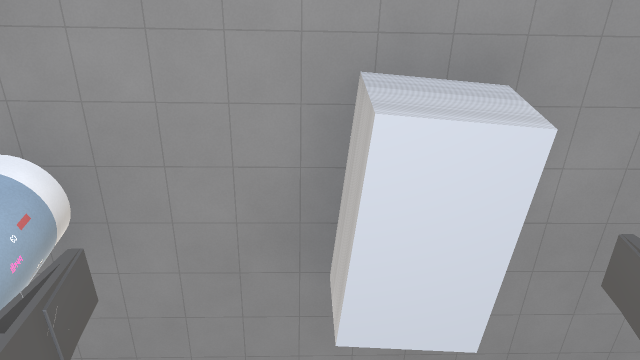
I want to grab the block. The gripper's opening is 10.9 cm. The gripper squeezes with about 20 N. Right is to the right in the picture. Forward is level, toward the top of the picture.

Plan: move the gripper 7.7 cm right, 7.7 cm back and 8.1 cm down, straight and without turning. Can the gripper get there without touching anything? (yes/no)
no

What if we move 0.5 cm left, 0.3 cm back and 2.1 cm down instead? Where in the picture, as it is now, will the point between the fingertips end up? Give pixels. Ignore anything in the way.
[327, 223]

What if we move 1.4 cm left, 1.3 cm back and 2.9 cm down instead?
[290, 236]
